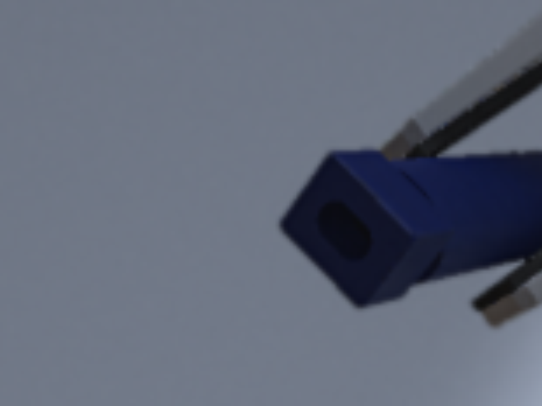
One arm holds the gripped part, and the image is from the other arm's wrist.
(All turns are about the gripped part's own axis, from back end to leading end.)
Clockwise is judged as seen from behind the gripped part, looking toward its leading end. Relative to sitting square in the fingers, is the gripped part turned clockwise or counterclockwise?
clockwise

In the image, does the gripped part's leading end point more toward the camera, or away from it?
toward

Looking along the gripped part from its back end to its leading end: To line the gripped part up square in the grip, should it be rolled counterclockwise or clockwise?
counterclockwise
